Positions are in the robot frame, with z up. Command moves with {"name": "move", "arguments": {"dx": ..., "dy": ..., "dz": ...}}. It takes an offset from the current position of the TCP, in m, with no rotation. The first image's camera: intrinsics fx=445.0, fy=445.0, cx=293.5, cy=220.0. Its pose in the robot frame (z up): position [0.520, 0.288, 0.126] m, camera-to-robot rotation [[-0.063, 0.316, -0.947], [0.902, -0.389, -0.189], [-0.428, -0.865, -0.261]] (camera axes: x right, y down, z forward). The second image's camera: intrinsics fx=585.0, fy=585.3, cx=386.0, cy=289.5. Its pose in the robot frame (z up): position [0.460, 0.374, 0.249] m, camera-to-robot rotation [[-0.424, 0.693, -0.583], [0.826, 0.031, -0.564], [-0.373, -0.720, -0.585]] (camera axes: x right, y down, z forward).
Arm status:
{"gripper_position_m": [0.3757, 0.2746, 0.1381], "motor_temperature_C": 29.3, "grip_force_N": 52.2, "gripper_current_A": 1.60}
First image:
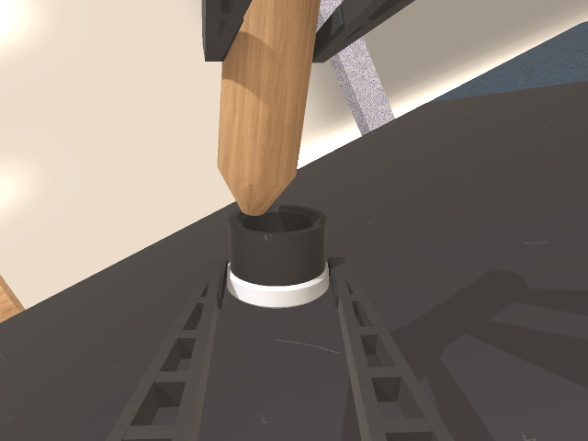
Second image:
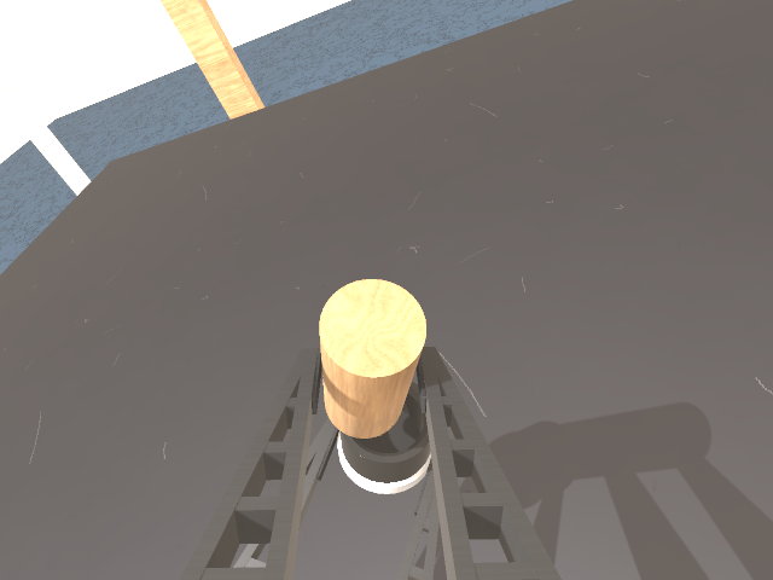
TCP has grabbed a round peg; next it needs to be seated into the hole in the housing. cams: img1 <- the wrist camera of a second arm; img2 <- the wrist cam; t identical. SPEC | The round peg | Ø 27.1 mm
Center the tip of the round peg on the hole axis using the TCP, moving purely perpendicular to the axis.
{"name": "move", "arguments": {"dx": -0.0046, "dy": 0.0075, "dz": -0.0036}}
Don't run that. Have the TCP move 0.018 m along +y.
{"name": "move", "arguments": {"dx": 0.0000, "dy": 0.0180, "dz": 0.0000}}
